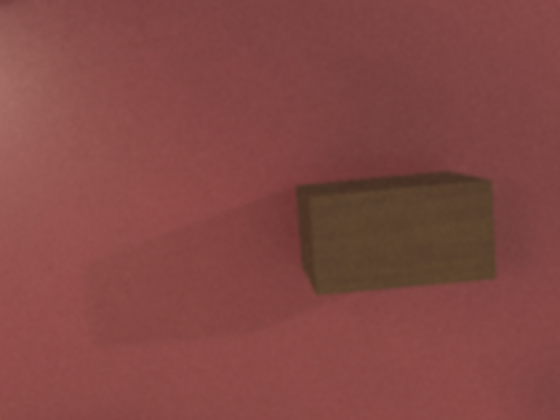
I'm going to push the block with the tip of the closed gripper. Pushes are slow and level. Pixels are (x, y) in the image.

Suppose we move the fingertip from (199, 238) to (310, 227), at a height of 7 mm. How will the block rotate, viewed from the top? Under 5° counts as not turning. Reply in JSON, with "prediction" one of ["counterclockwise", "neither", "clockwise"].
{"prediction": "neither"}
